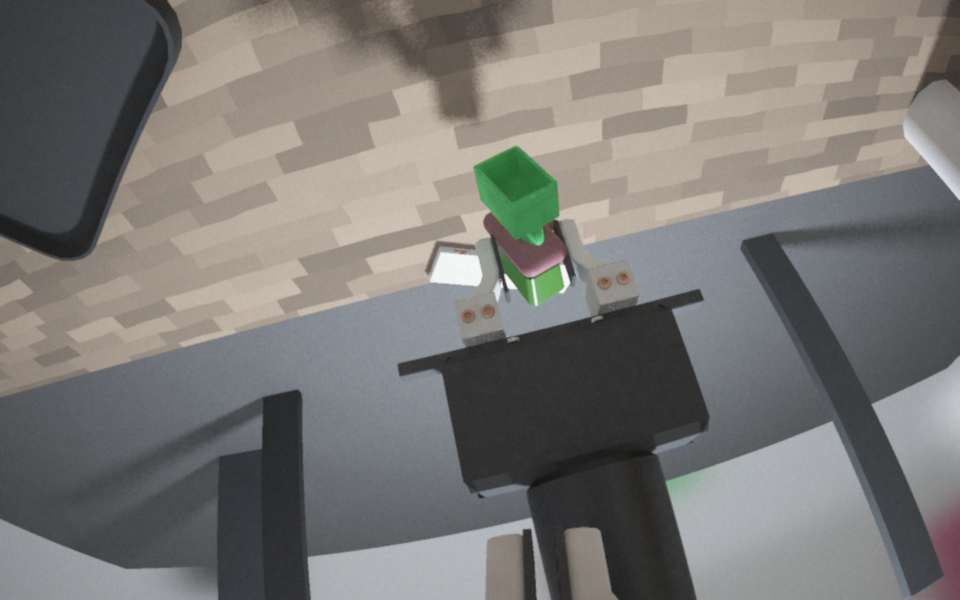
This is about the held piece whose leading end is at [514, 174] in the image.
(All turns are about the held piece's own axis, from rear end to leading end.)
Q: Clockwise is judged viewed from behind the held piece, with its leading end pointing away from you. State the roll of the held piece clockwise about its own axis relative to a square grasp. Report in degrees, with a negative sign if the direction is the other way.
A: 19
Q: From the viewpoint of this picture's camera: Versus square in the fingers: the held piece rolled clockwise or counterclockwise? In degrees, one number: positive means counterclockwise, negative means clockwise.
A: 19
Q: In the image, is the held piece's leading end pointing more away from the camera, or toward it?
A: toward
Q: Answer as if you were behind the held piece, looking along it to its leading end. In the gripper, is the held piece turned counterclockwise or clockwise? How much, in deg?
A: 19° clockwise
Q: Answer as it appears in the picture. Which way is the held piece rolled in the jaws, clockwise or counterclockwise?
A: counterclockwise
